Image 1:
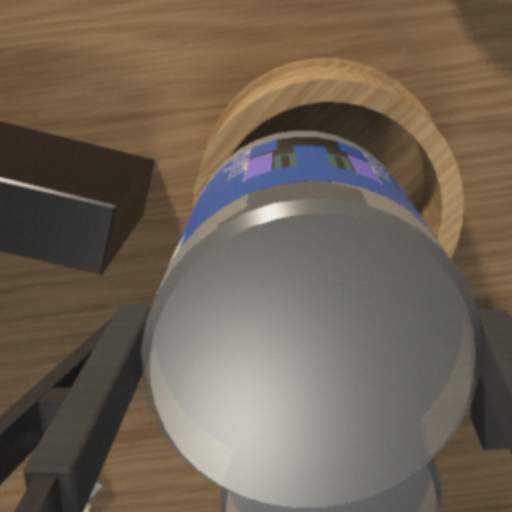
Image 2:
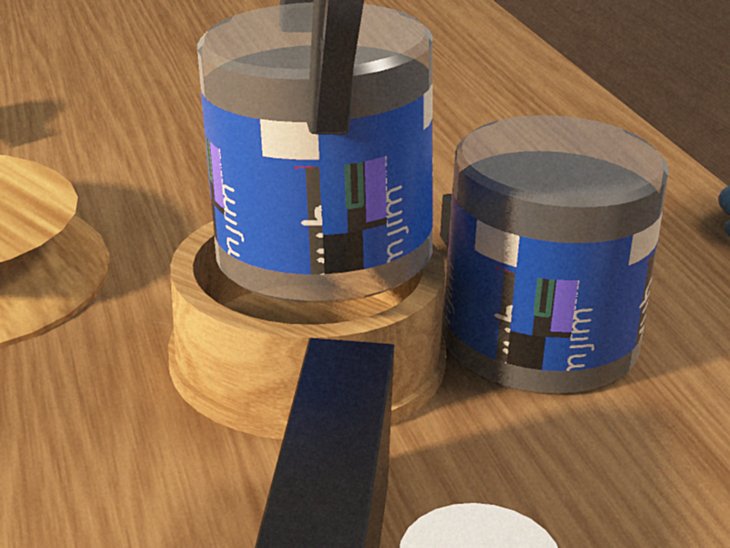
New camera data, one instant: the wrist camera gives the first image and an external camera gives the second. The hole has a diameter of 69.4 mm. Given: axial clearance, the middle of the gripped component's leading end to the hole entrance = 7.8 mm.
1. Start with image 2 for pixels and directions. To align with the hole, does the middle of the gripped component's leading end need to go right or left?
Left
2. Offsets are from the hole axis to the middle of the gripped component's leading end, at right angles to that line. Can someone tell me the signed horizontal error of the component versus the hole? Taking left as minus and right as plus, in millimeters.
+4.9 mm
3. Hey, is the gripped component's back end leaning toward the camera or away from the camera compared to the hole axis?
Away
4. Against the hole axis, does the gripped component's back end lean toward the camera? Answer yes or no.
No
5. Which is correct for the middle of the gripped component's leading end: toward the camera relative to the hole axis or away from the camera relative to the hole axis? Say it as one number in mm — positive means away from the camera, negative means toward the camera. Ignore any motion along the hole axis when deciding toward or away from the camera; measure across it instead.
-7.9
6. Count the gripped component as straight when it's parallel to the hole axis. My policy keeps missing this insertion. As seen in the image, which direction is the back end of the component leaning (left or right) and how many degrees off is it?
Left, 3 degrees
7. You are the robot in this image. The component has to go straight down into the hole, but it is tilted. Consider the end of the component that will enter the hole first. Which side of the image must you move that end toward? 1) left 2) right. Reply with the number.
1
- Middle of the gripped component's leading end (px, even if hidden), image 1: [301, 235]
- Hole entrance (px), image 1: [329, 213]
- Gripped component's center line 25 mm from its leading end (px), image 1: [305, 271]
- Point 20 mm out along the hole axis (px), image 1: [332, 240]
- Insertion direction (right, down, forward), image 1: [-0.03, -0.25, 0.97]
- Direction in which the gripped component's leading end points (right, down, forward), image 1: [-0.07, -0.20, 0.98]
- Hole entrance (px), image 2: [308, 263]
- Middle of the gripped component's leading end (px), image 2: [324, 253]
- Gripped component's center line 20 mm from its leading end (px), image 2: [322, 191]
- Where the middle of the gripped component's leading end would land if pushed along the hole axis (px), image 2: [324, 277]
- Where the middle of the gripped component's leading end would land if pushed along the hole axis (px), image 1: [301, 225]
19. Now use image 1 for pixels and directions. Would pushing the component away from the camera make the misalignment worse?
Yes
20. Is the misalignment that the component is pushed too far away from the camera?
Yes
